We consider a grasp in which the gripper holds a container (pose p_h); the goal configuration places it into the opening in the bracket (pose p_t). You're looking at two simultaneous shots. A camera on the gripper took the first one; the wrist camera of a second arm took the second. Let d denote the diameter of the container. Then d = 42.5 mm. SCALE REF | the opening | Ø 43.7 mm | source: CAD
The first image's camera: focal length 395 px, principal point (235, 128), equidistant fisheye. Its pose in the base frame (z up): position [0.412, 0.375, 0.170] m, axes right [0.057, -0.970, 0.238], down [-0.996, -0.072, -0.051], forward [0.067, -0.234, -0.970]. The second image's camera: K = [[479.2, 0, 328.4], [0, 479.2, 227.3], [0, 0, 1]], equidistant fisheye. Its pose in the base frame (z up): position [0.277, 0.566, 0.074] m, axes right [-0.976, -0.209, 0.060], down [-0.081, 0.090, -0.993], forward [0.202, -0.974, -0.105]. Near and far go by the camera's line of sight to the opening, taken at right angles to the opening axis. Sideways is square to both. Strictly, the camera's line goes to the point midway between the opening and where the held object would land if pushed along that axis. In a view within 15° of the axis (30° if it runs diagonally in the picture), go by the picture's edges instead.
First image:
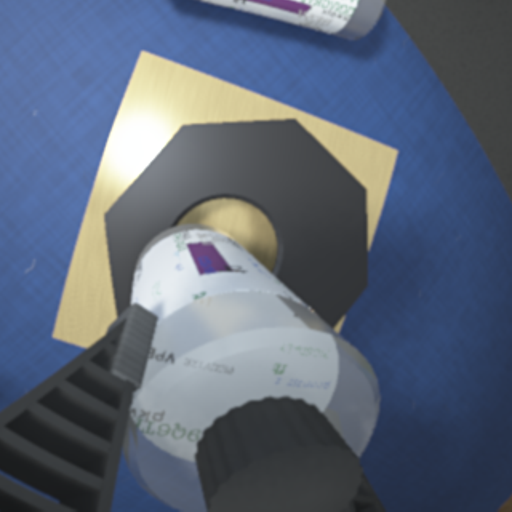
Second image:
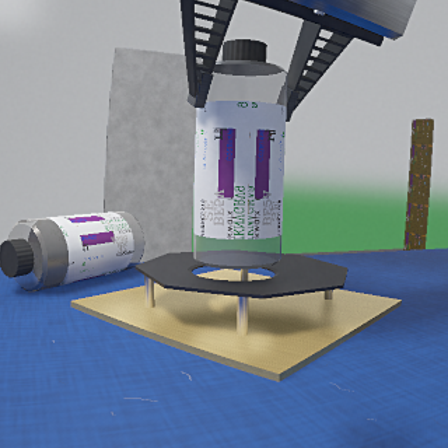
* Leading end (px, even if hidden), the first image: (192, 279)
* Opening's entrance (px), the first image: (225, 254)
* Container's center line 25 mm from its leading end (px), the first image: (202, 303)
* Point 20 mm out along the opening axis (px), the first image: (237, 269)
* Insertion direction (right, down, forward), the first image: [-0.24, 0.05, 0.97]
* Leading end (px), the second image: (237, 260)
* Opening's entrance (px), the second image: (233, 270)
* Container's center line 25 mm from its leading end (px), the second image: (238, 209)
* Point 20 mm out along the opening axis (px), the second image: (234, 232)
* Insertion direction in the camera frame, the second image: [-0.06, 0.99, 0.10]
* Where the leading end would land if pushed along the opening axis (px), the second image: (237, 276)
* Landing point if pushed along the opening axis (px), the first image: (190, 272)
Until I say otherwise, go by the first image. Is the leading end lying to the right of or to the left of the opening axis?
Left
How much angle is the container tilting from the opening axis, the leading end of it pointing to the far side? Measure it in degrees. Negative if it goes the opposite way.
2
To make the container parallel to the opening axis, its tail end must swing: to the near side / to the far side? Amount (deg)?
2° to the far side
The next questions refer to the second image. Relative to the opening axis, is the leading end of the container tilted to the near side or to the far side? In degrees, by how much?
1° to the far side
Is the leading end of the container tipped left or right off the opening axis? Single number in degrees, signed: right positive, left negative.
1
